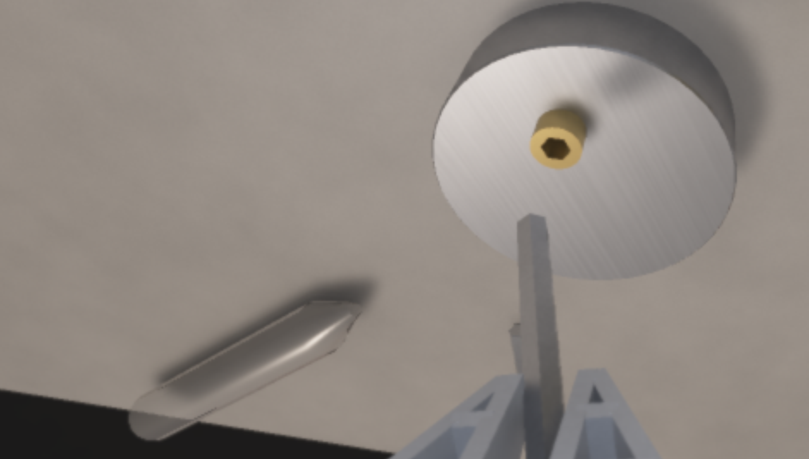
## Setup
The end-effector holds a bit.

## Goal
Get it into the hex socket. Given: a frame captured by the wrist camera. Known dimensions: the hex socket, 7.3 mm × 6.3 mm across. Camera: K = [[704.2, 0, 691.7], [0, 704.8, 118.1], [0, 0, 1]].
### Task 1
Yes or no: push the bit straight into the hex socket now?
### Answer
No. Tilt the bit's back end 12.4° to the left and 10.0° away from the viewer, pivoting on its tip. Roll it 18.3° anticlockwise, as seen from its back end. Then guide it straight in.
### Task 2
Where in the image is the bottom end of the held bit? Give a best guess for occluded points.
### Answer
(532, 224)
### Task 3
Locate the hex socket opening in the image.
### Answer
(555, 148)
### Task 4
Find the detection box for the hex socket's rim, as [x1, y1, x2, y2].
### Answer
[541, 137, 570, 159]
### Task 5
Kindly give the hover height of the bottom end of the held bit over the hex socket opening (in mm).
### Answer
26 mm
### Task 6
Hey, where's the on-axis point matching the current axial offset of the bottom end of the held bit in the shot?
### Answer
(532, 224)
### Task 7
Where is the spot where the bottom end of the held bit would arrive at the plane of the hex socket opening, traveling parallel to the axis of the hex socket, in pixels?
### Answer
(555, 148)
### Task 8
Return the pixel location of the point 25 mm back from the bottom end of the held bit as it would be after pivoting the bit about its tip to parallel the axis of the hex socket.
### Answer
(502, 323)
